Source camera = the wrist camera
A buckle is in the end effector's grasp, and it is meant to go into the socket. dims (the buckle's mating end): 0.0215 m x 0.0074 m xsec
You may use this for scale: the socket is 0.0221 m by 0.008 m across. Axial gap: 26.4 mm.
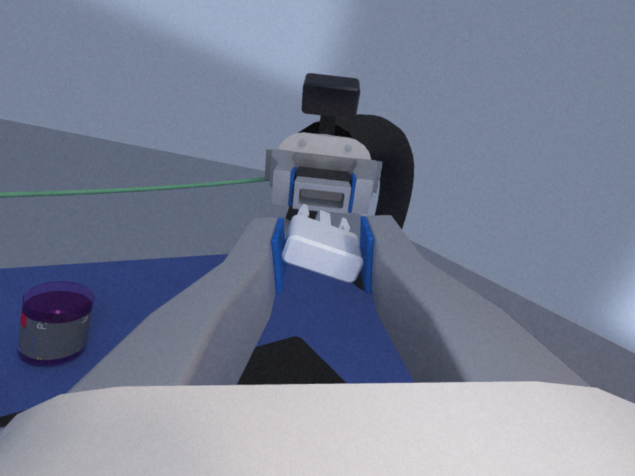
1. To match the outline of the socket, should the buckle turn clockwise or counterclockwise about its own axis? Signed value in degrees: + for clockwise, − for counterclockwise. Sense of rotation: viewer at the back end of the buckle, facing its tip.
-14
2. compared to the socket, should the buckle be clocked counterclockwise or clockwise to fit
counterclockwise
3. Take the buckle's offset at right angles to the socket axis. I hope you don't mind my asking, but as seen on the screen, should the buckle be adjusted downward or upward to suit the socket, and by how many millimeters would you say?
Upward, 2.6 mm
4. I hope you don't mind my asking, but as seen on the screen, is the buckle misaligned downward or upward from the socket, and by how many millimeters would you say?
Downward, 2.6 mm
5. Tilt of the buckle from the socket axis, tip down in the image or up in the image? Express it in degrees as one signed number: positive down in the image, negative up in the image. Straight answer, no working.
-5
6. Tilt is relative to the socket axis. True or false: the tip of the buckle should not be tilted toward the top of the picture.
True
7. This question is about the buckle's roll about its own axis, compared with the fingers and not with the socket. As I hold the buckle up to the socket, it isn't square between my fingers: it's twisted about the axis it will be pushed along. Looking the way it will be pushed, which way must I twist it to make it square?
Counterclockwise
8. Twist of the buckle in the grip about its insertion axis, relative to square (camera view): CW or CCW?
CW
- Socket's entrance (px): (321, 198)
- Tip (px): (321, 219)
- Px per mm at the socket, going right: 2.0
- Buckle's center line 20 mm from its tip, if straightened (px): (321, 234)
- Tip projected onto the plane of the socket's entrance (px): (322, 203)
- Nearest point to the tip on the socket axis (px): (320, 213)
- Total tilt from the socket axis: 5°
